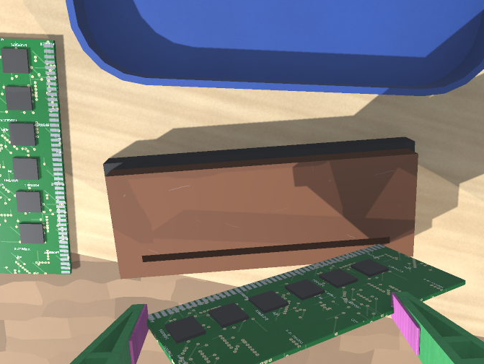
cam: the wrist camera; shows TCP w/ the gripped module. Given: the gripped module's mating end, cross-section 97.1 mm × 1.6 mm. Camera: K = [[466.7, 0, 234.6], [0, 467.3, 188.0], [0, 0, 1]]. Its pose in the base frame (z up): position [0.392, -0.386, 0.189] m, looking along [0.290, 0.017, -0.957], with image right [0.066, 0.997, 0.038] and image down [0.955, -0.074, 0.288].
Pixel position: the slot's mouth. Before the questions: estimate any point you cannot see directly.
[266, 249]
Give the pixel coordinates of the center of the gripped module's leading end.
[276, 277]
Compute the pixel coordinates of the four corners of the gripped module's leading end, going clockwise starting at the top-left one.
[150, 313], [374, 245], [374, 248], [151, 318]
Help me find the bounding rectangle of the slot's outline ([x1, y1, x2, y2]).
[145, 237, 386, 262]
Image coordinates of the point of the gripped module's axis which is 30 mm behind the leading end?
[331, 314]
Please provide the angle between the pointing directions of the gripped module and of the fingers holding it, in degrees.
28 degrees
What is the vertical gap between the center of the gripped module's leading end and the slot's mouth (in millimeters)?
21.3 mm
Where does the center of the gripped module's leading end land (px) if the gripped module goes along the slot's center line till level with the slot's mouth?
[269, 251]
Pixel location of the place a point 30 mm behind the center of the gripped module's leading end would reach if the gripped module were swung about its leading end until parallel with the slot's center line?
[288, 325]
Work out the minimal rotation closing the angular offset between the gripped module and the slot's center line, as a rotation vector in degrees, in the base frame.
[26, 1, 0]
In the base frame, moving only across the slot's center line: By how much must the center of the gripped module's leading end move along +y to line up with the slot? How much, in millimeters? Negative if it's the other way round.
-1.2
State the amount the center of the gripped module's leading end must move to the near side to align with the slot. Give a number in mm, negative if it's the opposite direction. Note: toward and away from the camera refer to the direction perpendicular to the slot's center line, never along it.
1.3
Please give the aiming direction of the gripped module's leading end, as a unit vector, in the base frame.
[0.02, -0.44, -0.90]
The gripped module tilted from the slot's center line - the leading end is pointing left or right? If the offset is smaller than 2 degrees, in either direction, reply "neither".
left
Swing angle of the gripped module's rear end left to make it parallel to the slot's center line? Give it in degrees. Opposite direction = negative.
26
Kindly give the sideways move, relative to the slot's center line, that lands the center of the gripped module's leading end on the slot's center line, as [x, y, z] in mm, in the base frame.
[-1.1, -1.2, 0.0]
